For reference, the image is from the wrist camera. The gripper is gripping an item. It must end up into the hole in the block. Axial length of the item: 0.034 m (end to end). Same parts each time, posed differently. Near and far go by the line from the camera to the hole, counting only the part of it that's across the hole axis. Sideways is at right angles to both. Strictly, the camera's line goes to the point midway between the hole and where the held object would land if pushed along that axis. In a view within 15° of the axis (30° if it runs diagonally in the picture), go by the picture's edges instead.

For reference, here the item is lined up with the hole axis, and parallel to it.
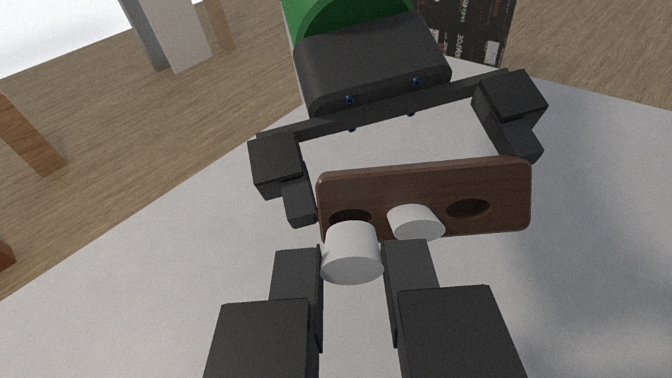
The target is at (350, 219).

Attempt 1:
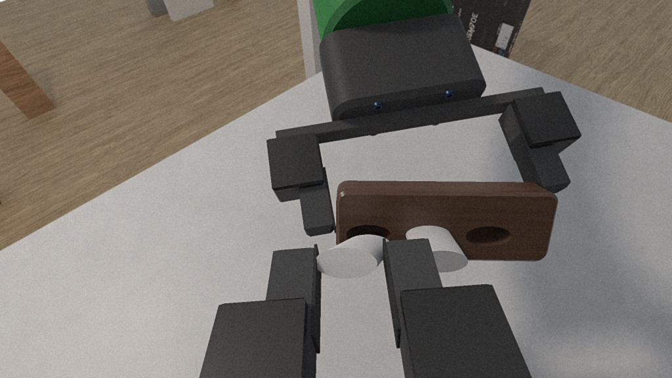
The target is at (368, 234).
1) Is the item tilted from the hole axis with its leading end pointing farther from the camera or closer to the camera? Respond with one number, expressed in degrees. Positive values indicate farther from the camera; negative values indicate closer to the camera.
20
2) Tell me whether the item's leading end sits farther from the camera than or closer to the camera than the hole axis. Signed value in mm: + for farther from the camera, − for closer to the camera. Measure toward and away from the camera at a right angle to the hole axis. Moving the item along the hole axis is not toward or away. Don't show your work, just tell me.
-1.9
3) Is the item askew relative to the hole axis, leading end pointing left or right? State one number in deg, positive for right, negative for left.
12

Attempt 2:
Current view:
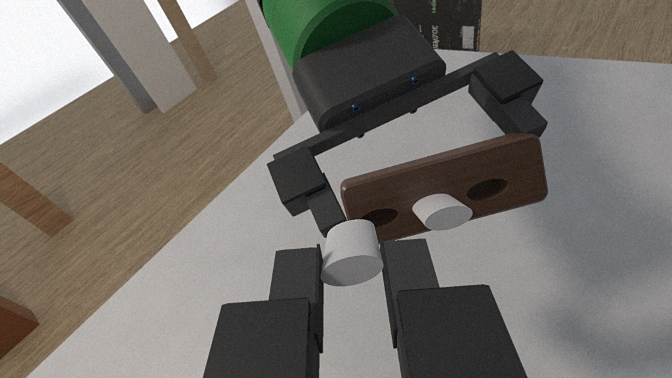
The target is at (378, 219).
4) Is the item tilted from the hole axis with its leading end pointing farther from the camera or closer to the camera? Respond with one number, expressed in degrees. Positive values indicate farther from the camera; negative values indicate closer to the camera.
-1
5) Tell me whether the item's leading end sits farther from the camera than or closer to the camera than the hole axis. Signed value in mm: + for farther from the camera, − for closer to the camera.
-5.5
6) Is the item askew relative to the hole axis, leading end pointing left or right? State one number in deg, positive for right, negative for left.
2

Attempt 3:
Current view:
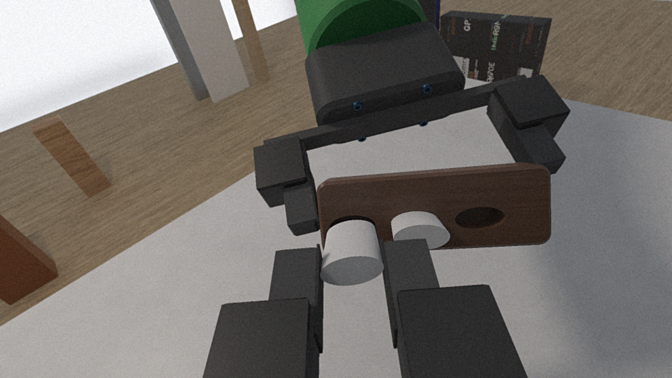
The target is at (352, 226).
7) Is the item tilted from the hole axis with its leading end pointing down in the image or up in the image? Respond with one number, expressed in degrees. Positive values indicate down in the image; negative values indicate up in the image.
-5
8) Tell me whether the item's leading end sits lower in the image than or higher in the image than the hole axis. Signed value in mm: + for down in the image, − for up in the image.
-0.1
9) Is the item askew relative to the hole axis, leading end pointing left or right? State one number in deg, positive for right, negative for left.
-5

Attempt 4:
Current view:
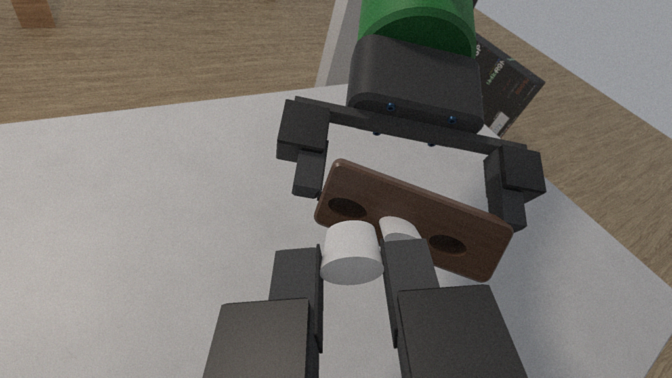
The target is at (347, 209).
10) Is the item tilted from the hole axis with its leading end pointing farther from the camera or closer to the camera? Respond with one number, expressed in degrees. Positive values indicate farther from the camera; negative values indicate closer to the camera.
0
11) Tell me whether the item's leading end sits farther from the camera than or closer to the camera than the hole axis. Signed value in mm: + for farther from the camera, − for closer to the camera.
1.5
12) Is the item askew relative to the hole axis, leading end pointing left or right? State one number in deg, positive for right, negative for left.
0

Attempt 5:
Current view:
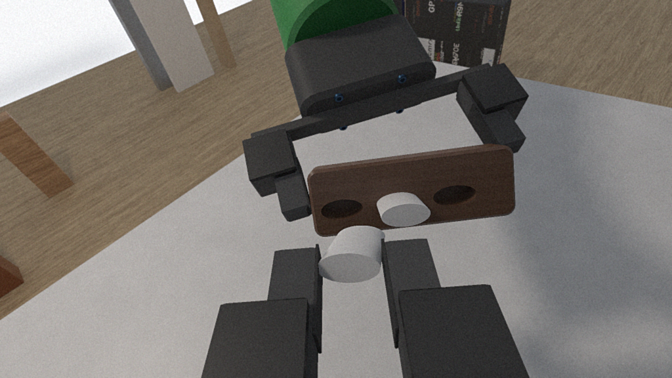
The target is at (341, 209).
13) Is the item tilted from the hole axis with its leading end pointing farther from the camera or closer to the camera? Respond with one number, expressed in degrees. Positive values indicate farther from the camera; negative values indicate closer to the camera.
3
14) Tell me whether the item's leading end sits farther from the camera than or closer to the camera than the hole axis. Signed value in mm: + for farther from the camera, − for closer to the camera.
5.3
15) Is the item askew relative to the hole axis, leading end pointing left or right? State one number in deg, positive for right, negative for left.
8

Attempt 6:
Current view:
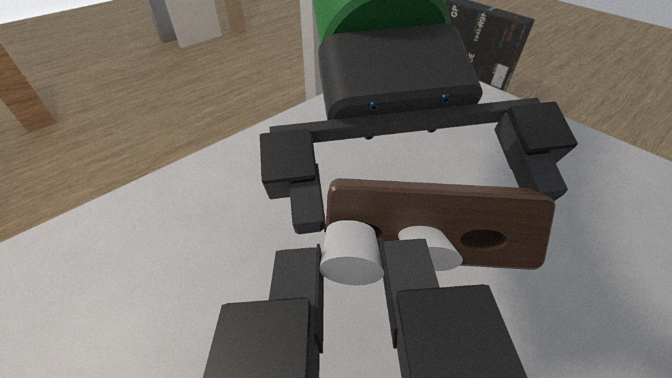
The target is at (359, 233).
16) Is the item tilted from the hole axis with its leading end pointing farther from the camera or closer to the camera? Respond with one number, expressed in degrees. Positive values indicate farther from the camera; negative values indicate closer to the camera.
0
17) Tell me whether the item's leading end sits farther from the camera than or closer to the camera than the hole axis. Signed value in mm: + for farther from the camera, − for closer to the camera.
-3.2
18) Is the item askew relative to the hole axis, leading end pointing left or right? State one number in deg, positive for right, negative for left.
0

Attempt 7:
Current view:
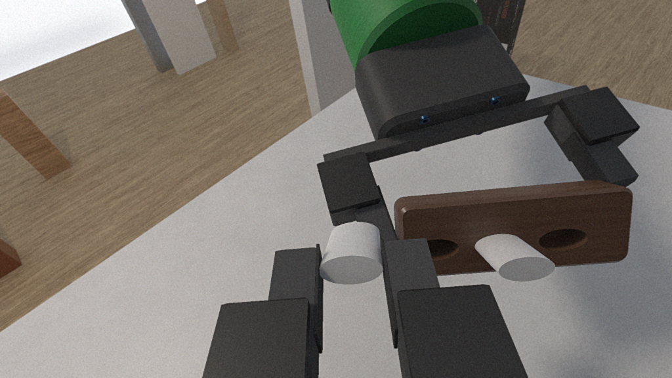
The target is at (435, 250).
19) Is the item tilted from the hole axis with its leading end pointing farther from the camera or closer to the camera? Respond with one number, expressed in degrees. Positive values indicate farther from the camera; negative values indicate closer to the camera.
3
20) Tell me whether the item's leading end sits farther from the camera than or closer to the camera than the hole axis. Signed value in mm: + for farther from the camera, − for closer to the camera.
-20.4
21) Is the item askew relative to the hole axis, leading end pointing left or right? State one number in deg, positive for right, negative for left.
3
